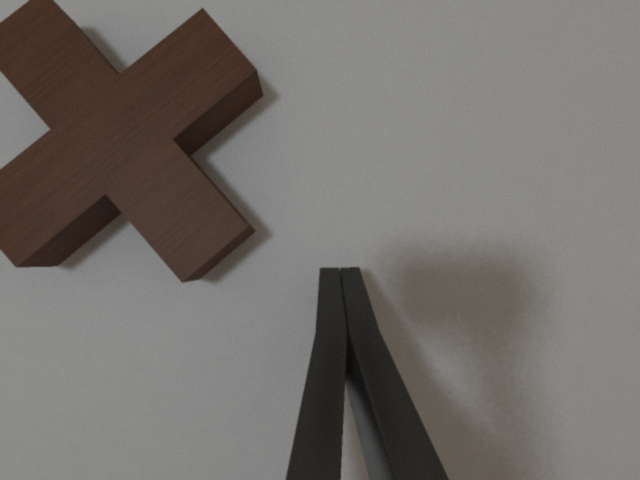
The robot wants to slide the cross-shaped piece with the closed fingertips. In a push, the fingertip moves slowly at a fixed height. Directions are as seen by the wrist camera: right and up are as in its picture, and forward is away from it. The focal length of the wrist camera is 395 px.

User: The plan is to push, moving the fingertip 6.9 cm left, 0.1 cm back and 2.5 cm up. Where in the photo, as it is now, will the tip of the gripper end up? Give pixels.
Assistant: (116, 212)

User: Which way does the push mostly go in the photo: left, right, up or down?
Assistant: left

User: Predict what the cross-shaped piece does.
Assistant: It slides, and turns clockwise by about 25° (seen from above).

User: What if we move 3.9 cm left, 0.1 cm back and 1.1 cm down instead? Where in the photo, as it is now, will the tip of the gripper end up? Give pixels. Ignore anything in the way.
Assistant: (214, 329)
